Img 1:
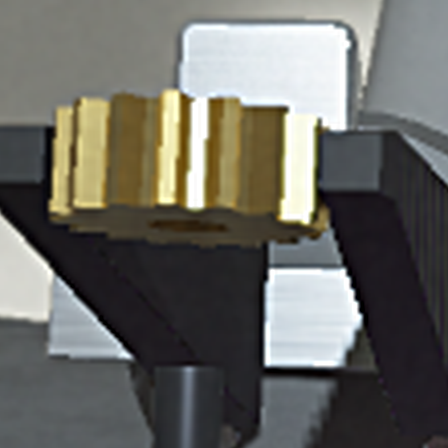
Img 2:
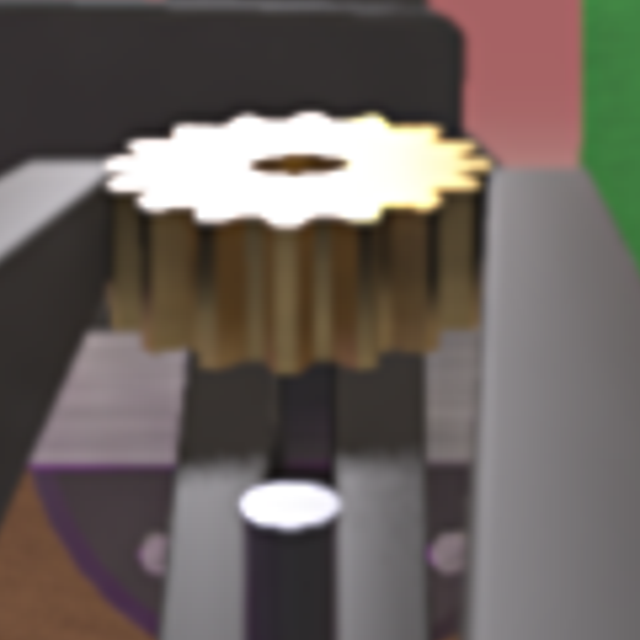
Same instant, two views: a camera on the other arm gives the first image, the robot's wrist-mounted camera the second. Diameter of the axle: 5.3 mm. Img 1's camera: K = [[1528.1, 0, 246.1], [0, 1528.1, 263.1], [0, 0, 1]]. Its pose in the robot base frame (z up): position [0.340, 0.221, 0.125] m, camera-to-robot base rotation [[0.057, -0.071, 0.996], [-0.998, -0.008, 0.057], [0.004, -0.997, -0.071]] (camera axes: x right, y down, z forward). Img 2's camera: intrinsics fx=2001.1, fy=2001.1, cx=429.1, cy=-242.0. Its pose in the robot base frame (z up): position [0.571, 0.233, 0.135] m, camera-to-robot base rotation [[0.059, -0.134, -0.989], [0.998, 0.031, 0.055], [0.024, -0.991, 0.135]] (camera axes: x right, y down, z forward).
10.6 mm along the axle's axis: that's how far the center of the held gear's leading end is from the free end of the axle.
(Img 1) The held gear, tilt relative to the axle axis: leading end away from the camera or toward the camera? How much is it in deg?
toward, 1°

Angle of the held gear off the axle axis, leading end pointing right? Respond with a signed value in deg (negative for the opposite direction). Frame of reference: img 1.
-1

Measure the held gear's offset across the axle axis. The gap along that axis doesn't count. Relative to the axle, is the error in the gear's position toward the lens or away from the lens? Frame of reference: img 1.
Toward the lens

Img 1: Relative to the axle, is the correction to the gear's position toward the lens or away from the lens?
Away from the lens

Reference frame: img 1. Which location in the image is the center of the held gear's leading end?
[188, 226]

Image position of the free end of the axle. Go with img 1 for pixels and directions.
[189, 367]

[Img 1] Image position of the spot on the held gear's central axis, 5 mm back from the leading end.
[191, 161]

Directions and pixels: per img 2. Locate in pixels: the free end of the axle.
[292, 504]

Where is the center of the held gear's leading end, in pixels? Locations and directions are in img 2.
[299, 303]

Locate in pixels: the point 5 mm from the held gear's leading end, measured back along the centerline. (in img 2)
[299, 215]

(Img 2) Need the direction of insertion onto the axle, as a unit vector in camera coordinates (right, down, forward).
[-0.02, 1.00, 0.04]

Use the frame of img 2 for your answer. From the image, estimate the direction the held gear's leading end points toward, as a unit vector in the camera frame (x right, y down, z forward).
[0.00, 1.00, 0.07]

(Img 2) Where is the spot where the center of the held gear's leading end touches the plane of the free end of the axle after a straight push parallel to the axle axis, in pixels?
[297, 490]

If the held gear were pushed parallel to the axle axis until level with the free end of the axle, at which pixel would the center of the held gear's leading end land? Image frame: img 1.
[183, 366]

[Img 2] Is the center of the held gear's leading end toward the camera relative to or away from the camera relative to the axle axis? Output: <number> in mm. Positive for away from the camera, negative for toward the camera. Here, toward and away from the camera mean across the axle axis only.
2
